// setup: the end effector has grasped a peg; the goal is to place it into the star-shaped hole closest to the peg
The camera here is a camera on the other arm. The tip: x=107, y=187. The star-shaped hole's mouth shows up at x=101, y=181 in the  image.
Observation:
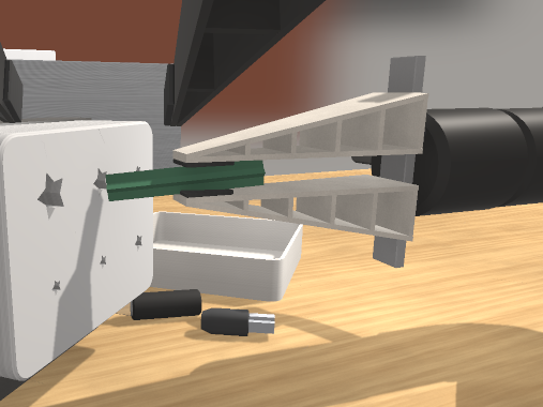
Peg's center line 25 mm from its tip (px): x=162, y=181
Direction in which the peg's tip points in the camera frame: [-0.99, 0.11, -0.01]
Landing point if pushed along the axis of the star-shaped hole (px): x=99, y=186
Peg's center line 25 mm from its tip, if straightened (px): x=158, y=191

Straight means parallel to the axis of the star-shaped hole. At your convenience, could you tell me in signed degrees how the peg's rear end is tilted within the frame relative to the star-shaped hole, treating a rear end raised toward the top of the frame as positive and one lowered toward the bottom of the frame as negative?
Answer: +10°

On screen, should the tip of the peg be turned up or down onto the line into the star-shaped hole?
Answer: up

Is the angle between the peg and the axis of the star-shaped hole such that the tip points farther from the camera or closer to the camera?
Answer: Closer
